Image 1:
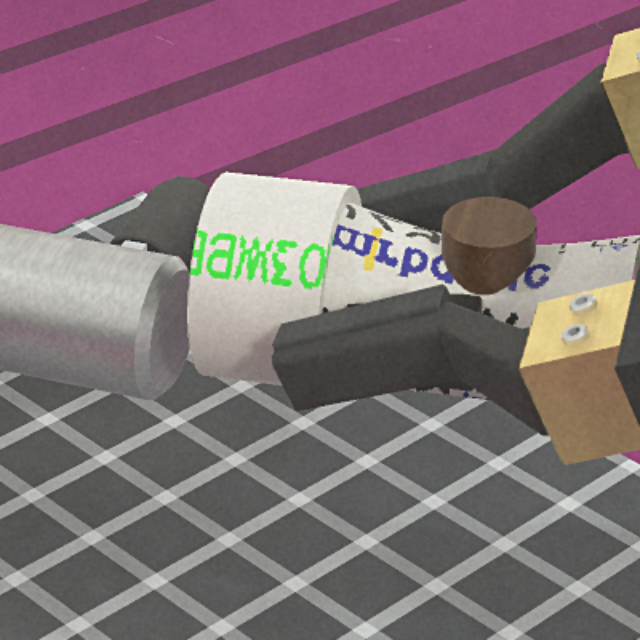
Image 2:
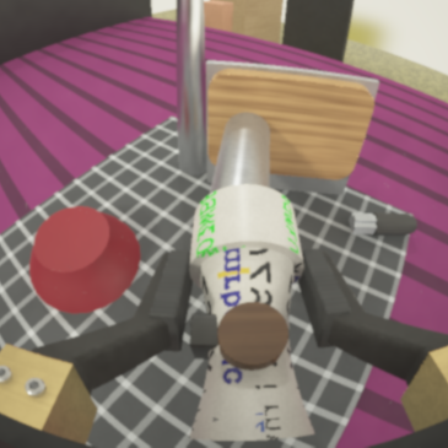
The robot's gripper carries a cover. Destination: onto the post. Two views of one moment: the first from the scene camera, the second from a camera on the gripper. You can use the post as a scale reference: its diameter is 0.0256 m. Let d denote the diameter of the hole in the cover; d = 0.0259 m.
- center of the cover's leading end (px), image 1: [214, 274]
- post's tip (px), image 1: [173, 330]
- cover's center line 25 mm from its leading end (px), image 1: [357, 290]
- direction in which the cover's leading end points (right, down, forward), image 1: [-0.97, -0.12, 0.23]
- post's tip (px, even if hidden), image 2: [235, 224]
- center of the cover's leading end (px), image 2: [244, 220]
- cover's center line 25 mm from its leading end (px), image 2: [247, 281]
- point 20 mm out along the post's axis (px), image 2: [230, 267]
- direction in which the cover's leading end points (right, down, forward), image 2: [0.00, -0.60, 0.80]
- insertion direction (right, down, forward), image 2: [0.11, -0.60, 0.79]
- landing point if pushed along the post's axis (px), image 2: [245, 206]
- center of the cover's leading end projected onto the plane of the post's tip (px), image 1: [178, 267]

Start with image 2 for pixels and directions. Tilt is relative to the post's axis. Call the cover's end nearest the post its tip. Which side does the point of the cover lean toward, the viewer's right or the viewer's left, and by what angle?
The viewer's left, 6°

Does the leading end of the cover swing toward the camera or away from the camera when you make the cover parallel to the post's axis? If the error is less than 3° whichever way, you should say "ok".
ok

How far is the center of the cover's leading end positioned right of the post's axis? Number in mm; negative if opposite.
3.1

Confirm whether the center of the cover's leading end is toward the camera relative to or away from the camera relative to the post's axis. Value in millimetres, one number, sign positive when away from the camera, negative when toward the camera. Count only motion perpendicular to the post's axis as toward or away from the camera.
-11.1

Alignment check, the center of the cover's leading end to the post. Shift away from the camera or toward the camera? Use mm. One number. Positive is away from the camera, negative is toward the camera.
11.1

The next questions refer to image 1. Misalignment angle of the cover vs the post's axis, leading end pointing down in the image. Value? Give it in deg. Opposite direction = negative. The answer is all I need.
4
